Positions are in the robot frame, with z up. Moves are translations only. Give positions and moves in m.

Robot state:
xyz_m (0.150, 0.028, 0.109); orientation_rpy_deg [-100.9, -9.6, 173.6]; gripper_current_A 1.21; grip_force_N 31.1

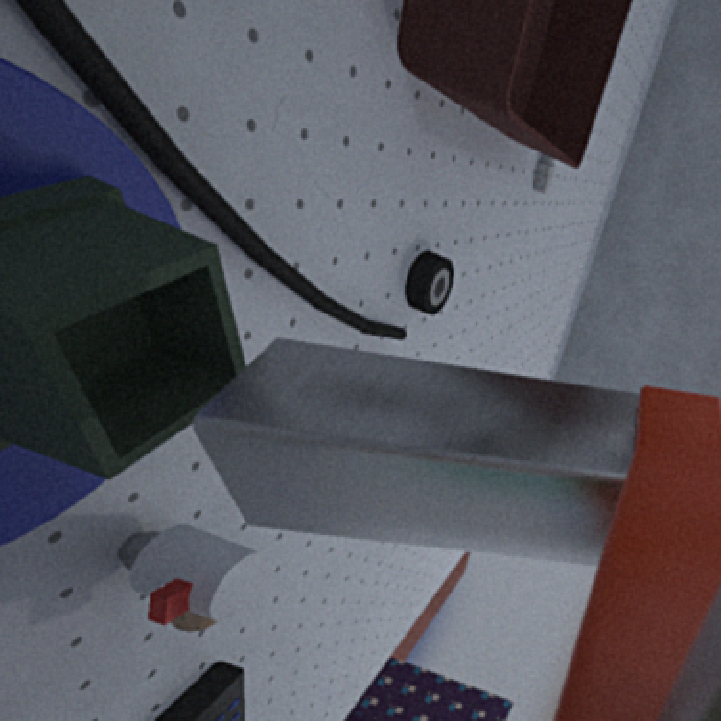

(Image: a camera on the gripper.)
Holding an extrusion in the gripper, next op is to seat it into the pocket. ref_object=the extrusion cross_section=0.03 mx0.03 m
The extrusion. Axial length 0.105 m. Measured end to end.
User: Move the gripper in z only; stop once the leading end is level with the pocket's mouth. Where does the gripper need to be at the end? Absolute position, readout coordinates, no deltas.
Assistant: (0.150, 0.028, 0.088)
